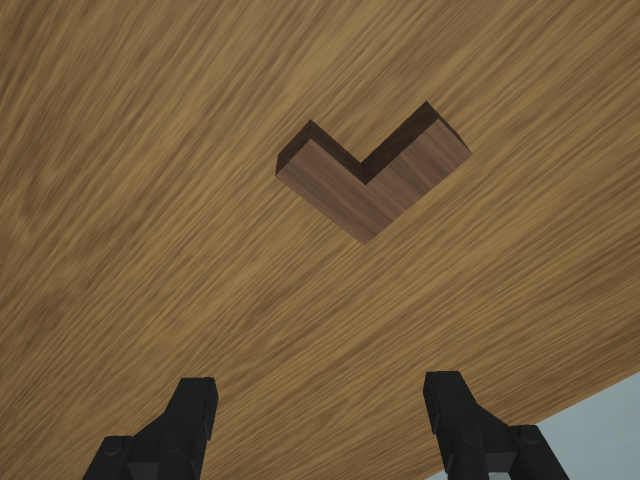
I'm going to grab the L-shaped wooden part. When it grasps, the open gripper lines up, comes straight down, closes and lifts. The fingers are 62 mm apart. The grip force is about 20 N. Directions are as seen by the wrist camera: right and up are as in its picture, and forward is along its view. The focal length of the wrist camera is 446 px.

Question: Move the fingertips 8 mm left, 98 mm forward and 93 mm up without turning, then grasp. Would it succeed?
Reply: No
